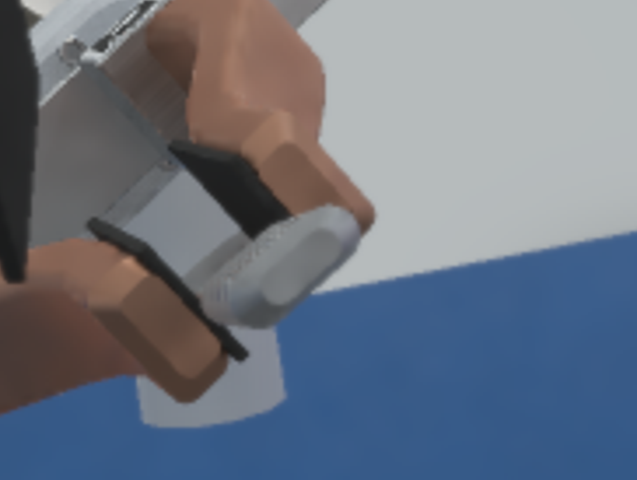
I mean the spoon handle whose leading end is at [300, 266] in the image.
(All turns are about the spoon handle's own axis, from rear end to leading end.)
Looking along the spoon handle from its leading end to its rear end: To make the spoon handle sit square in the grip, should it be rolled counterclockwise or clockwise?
Counterclockwise

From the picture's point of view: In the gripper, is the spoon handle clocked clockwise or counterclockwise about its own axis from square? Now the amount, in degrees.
3° clockwise
